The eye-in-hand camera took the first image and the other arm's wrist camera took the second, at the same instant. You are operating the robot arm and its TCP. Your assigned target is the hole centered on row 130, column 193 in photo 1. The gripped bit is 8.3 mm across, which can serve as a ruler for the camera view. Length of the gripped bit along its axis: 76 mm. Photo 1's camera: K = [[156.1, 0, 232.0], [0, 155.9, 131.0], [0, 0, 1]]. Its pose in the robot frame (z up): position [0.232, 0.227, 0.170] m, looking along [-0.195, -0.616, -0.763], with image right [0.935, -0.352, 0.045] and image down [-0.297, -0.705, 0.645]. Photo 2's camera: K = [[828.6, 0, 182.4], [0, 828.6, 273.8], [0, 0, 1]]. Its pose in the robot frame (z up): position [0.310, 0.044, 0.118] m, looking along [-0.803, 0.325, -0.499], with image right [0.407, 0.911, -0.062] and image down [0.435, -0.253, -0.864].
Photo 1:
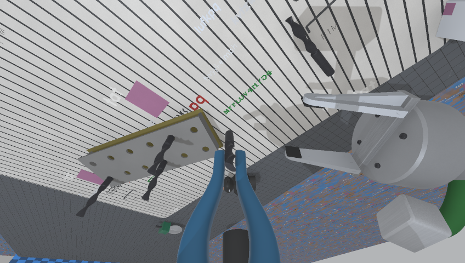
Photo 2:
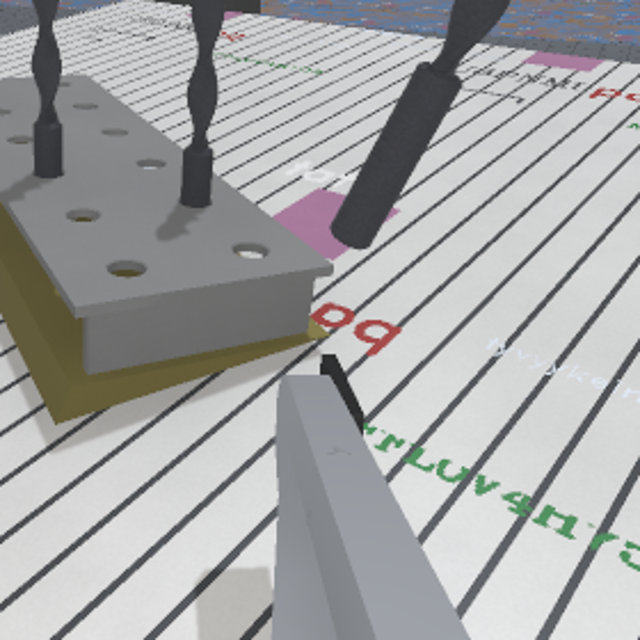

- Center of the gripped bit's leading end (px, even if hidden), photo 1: [229, 133]
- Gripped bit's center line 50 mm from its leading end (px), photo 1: [229, 150]
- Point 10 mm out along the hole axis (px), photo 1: [192, 134]
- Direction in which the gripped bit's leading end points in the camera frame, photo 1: [-0.03, -0.24, 0.97]
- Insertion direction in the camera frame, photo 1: [0.00, -0.55, 0.84]
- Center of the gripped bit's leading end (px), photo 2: [347, 240]
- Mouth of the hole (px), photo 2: [250, 249]
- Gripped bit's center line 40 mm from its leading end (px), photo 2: [460, 38]
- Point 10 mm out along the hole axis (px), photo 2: [254, 211]
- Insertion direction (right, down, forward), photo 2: [-0.06, 0.89, 0.45]
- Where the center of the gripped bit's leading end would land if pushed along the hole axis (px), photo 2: [330, 344]
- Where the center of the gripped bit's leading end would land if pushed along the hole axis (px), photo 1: [229, 122]

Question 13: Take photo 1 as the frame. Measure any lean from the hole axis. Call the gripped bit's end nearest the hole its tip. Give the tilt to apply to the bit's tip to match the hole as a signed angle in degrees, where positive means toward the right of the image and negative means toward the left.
-3°

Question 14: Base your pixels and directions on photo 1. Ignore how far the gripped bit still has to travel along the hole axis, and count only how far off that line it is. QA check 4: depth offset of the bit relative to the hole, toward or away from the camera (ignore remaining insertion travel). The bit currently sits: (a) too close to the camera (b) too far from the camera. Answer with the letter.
a

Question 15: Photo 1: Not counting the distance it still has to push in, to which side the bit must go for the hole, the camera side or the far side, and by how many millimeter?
To the far side, 21.0 mm.

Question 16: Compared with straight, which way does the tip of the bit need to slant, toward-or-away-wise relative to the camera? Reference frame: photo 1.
Toward the camera

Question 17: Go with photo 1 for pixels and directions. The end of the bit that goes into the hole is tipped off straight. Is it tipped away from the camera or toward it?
away

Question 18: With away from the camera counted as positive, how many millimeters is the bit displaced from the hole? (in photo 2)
-40.3 mm
